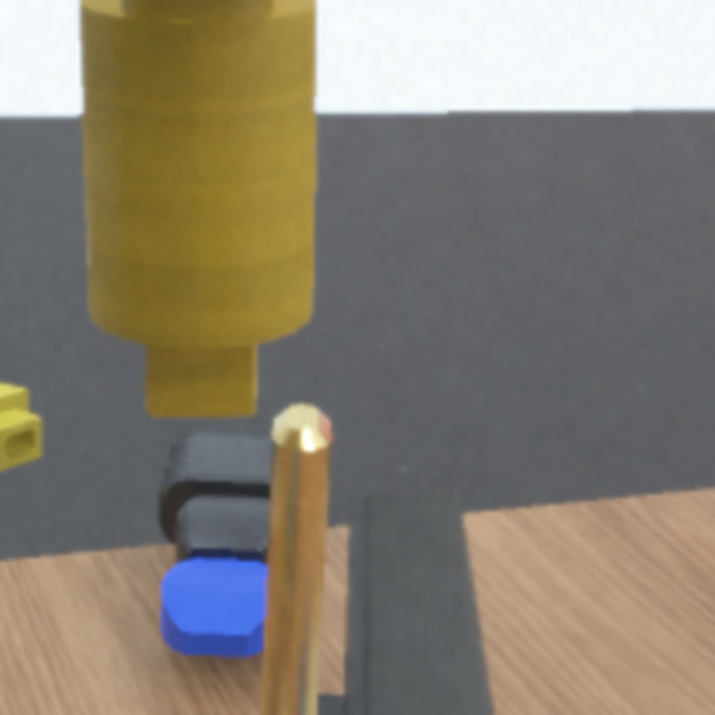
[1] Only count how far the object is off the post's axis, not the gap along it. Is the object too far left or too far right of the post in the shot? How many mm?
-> Left, 10.8 mm
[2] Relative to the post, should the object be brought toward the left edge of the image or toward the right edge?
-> It should be brought toward the right edge.
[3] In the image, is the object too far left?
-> Yes
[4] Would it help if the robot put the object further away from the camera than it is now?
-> Yes
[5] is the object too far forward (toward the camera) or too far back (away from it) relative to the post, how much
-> too far forward, 9.3 mm
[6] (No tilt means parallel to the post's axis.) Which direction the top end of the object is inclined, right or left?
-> It is inclined to the left.
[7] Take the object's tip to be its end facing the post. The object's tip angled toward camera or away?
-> away
